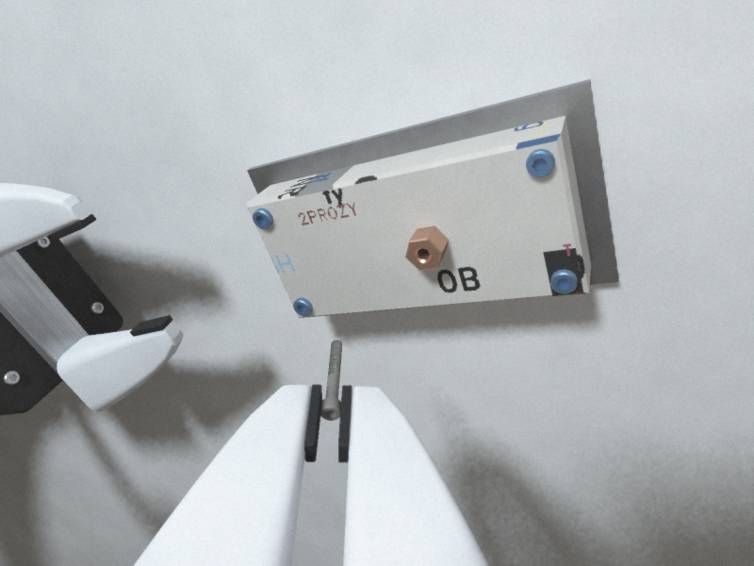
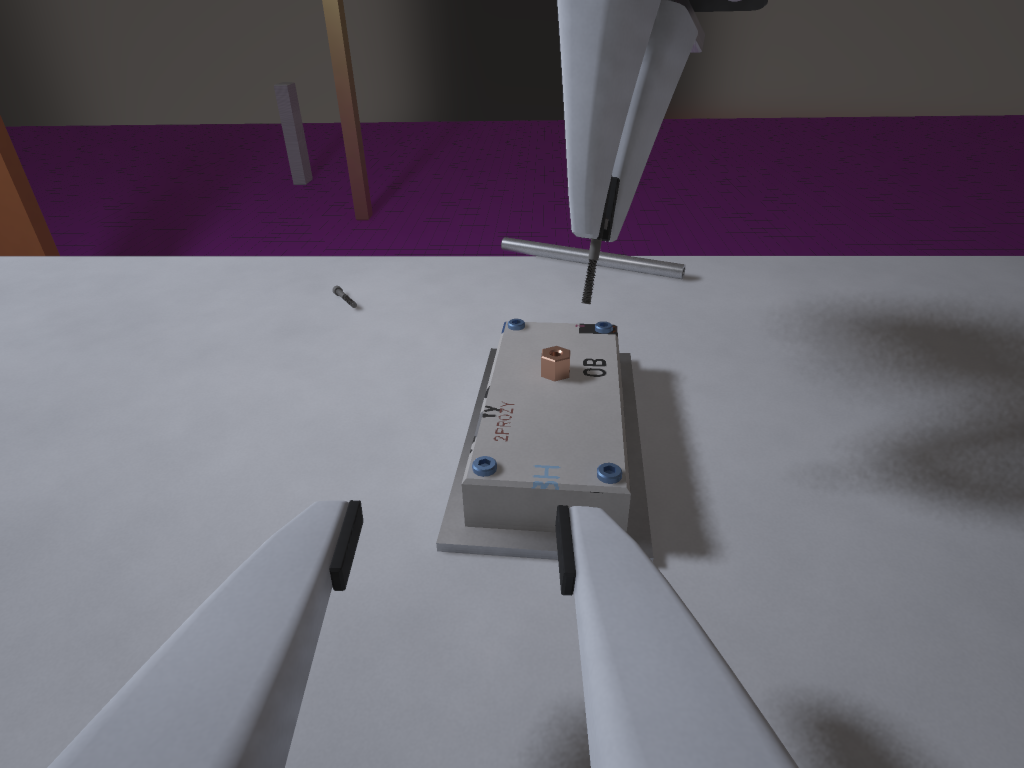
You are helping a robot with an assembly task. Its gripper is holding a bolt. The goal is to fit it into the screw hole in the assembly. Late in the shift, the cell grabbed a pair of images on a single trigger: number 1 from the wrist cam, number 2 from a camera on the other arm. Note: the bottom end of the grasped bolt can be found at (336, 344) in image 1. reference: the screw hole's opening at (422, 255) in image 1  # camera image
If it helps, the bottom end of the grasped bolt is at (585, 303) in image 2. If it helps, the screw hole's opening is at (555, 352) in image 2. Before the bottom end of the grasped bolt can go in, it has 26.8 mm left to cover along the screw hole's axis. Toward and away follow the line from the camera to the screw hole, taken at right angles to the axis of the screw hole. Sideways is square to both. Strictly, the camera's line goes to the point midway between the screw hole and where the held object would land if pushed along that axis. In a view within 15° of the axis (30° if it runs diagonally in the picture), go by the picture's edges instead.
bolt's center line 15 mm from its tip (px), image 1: (333, 385)
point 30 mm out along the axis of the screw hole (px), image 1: (386, 317)
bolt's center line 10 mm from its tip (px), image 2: (591, 268)
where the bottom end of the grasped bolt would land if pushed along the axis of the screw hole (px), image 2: (581, 383)
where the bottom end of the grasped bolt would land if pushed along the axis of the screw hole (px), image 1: (373, 289)

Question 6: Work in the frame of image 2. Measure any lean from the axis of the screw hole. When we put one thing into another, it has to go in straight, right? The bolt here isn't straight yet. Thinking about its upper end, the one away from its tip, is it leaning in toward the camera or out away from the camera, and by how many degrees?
Out away from the camera, 20 degrees.

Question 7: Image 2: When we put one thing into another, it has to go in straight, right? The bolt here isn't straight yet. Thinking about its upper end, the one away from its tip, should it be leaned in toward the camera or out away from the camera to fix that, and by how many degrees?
In toward the camera, 20 degrees.

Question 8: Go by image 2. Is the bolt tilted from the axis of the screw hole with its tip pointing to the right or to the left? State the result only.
left

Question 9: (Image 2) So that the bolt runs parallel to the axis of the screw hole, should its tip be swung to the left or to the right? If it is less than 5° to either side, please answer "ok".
right

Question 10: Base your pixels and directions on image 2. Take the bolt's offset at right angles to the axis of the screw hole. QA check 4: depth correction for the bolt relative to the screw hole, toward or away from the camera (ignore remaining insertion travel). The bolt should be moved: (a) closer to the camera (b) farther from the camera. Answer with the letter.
b

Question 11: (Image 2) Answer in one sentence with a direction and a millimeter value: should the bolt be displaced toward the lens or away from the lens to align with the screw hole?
It should be displaced 18.7 mm away from the lens.

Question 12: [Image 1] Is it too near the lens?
No

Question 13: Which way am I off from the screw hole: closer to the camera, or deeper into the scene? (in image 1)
Deeper into the scene.
